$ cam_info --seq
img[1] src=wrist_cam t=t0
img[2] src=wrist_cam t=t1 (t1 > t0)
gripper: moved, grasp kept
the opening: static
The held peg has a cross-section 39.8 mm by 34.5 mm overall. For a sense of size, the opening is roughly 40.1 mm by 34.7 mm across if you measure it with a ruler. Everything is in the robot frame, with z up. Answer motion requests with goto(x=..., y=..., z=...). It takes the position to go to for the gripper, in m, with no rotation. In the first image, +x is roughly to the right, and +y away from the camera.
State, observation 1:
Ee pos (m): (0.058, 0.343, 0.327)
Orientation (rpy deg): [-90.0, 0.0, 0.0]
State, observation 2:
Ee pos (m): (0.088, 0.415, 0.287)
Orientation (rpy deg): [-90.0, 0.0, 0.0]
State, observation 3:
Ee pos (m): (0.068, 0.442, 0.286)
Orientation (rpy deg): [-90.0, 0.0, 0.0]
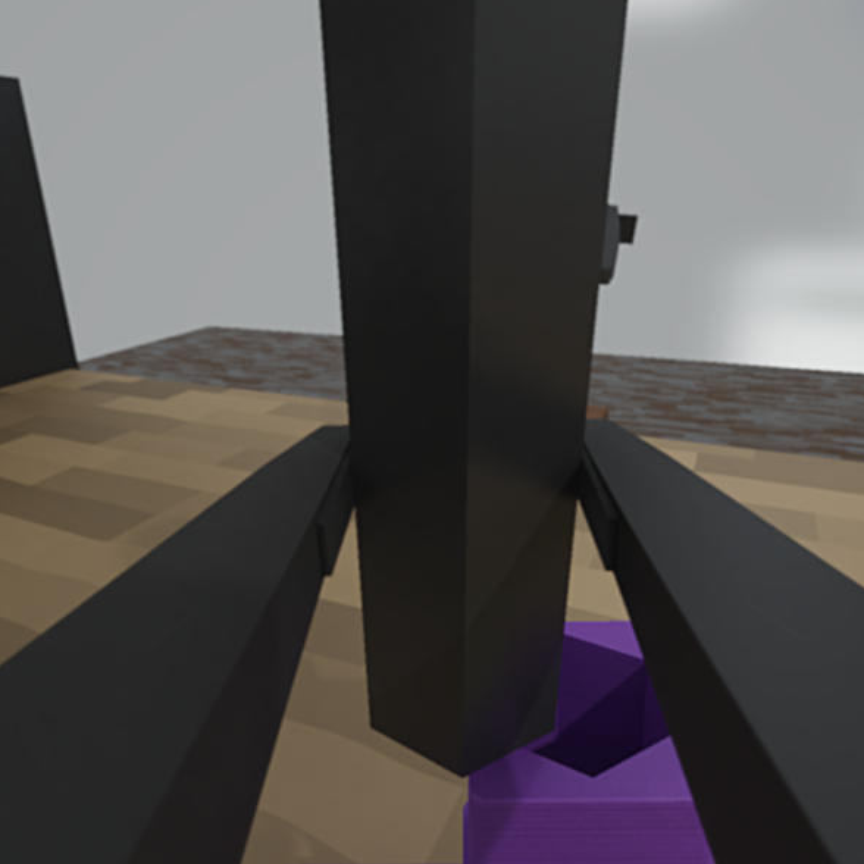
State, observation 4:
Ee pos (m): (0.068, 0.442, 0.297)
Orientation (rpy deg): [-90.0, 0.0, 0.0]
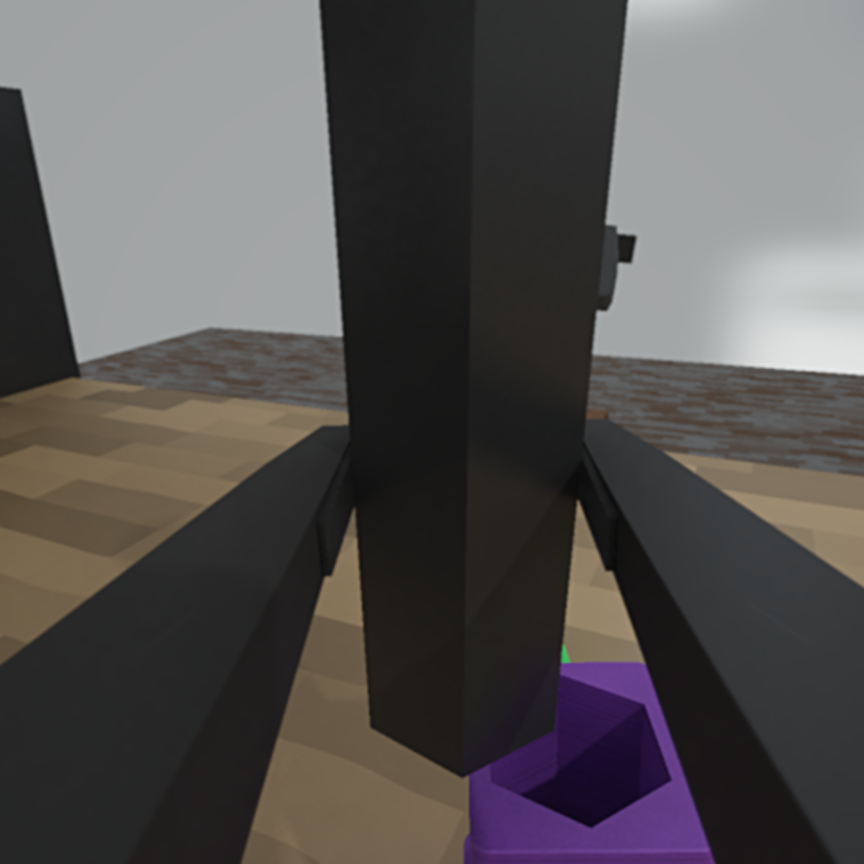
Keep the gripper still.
goto(x=0.068, y=0.442, z=0.297)
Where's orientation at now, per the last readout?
[-90.0, 0.0, 0.0]
